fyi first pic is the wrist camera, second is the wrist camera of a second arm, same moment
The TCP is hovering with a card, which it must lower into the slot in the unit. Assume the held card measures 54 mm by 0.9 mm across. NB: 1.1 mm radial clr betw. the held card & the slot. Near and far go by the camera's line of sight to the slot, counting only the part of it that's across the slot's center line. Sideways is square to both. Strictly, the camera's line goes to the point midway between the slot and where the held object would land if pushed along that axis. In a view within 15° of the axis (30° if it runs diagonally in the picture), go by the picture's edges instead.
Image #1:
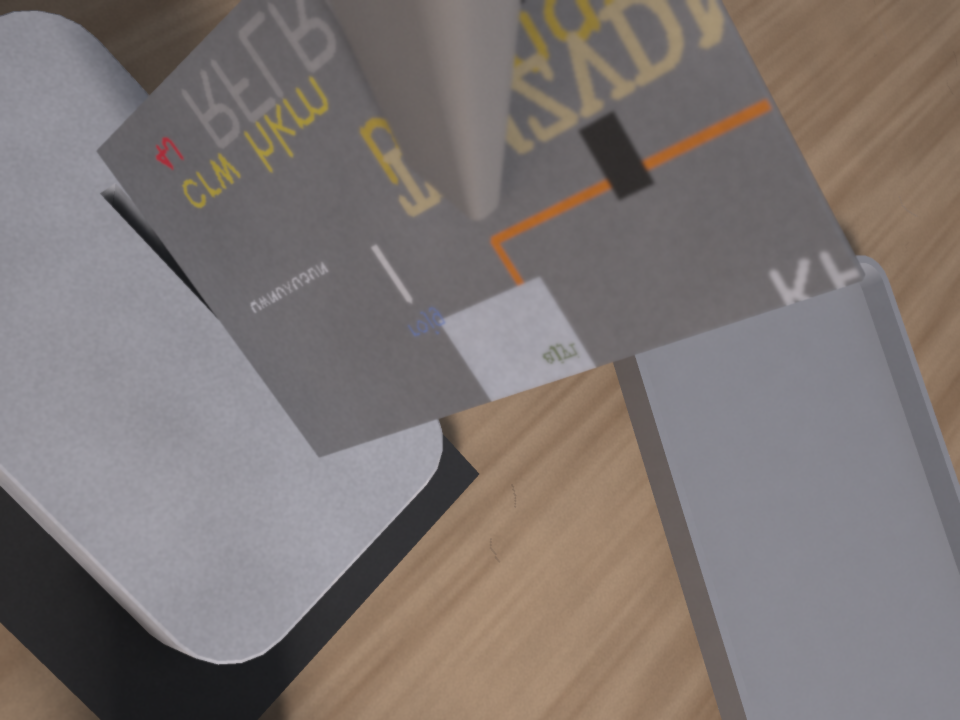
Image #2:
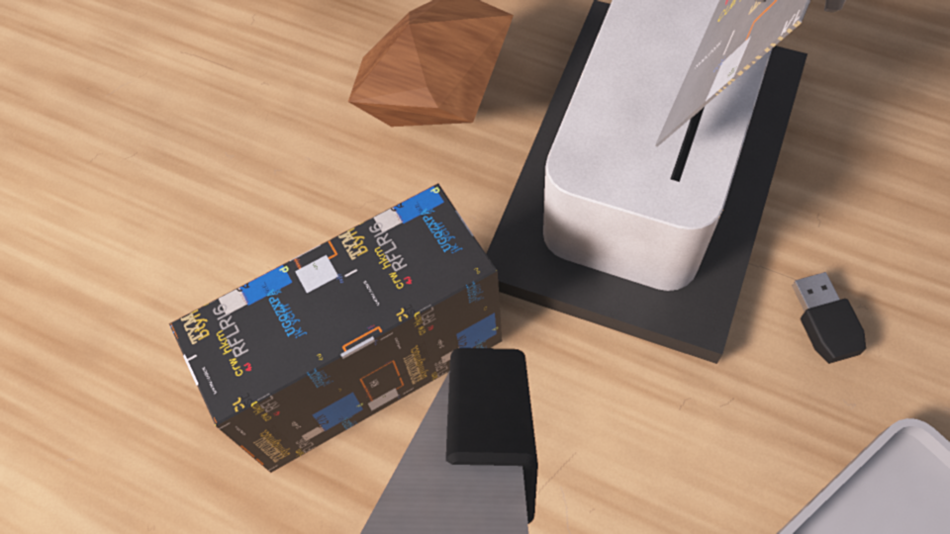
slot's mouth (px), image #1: [228, 317]
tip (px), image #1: [214, 310]
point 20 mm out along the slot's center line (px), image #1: [251, 280]
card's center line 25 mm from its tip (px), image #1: [309, 252]
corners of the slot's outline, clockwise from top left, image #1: [99, 193], [115, 182], [350, 434], [338, 447]
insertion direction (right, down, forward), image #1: [-0.41, 0.23, 0.88]
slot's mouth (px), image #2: [698, 111]
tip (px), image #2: [688, 72]
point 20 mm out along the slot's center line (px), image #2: [709, 72]
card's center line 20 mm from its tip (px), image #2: [715, 46]
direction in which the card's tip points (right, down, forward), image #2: [-0.15, 0.17, 0.97]
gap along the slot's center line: 16.8 mm
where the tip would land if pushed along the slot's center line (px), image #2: [679, 105]
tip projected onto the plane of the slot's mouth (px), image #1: [198, 338]

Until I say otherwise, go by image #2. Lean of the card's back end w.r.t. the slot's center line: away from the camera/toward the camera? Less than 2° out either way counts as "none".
toward

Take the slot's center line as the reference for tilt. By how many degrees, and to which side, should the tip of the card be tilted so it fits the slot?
16° to the right

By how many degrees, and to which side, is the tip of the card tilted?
16° to the left

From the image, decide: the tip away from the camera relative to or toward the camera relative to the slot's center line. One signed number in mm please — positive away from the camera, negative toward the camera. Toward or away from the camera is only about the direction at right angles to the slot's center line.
0.7

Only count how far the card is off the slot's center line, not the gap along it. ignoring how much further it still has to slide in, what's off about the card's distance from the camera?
it's too far

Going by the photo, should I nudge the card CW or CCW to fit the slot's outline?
Nudge it 3° CCW.

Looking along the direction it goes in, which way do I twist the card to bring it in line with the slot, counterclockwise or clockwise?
Twist it 3° counterclockwise.

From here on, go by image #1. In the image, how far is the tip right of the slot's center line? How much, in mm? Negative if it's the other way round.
-2.4

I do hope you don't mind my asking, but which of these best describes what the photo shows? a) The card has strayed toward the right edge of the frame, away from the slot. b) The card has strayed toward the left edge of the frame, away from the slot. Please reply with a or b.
b
